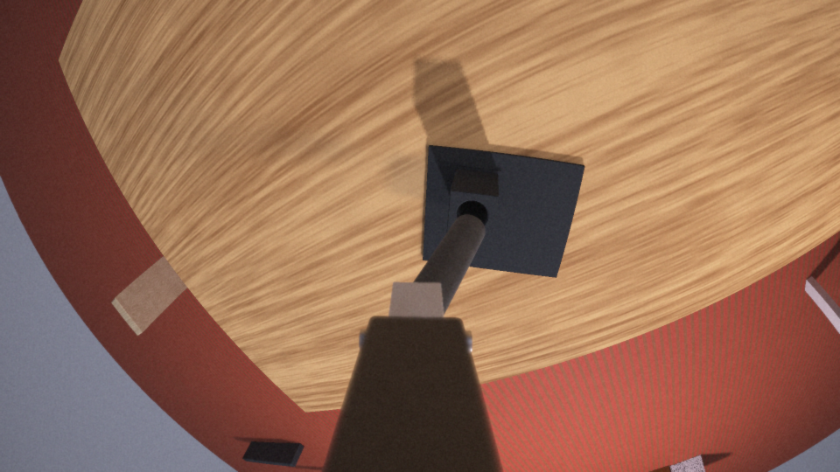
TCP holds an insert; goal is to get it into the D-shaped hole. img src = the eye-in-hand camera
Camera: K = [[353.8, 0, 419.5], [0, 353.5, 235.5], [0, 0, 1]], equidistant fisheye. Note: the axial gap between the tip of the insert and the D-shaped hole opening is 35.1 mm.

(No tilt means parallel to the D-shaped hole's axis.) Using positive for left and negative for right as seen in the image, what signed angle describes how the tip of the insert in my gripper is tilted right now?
-12°

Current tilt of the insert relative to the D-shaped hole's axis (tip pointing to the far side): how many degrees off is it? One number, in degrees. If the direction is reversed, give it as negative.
-4

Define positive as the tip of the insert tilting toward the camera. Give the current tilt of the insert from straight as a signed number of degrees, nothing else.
4

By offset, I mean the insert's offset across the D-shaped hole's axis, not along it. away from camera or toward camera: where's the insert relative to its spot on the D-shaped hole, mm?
toward camera, 9 mm

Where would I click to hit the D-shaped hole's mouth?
(471,215)

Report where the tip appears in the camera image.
(469,229)

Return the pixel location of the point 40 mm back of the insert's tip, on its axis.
(439,279)

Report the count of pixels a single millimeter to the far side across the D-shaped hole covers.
1.6

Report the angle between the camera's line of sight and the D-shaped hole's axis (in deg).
26°

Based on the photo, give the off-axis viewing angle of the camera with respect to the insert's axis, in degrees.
34°

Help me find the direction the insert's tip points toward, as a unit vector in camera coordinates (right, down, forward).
[0.39, -0.49, 0.77]

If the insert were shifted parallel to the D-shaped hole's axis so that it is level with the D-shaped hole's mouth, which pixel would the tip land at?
(473,200)

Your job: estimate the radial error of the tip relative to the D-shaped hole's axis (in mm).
9 mm
